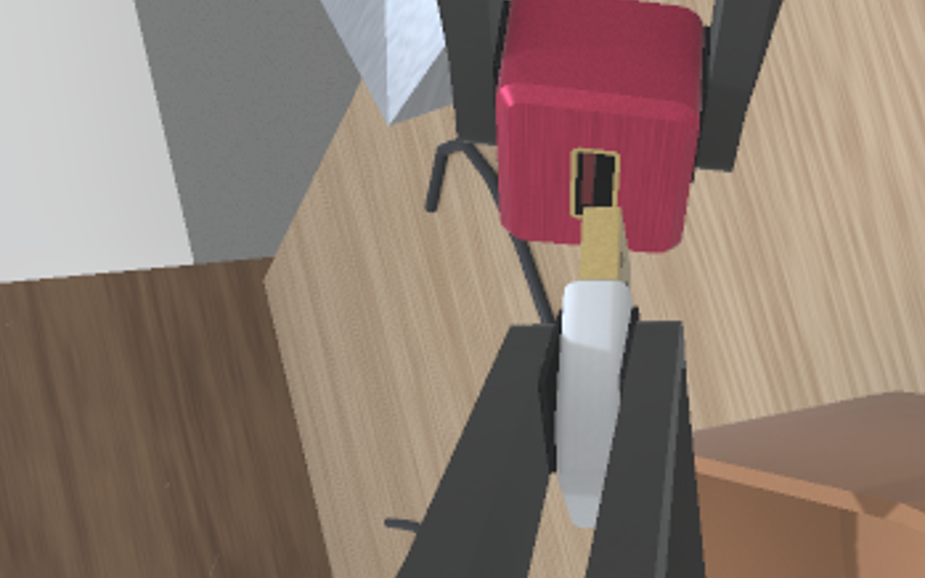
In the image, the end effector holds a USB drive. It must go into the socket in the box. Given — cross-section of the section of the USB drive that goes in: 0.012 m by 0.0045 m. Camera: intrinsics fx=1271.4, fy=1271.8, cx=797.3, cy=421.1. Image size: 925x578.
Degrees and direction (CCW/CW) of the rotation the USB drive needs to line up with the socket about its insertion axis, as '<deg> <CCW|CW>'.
10 CW
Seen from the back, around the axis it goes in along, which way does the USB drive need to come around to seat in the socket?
Clockwise
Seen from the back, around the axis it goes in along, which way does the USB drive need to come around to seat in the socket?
Clockwise
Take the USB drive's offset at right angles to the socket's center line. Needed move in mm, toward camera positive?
-1.2 mm
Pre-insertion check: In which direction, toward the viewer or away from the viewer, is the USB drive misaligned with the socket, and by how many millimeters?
Toward the viewer, 1.2 mm
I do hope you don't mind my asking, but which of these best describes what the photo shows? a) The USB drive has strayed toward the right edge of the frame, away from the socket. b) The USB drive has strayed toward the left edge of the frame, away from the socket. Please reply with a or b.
a
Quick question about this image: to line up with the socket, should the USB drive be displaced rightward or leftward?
It should be displaced leftward.
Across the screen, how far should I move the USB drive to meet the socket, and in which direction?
2.2 mm to the left
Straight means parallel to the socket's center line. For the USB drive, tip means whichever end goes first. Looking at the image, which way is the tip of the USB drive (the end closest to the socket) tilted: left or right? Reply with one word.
left
